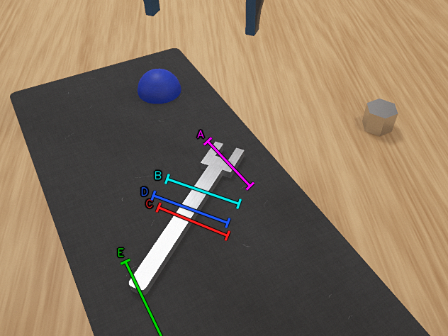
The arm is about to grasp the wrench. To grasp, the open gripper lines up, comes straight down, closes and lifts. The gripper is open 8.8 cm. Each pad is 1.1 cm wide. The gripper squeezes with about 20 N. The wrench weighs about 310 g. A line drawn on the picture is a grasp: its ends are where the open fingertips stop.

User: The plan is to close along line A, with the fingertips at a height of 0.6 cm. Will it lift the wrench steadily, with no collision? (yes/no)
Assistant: no
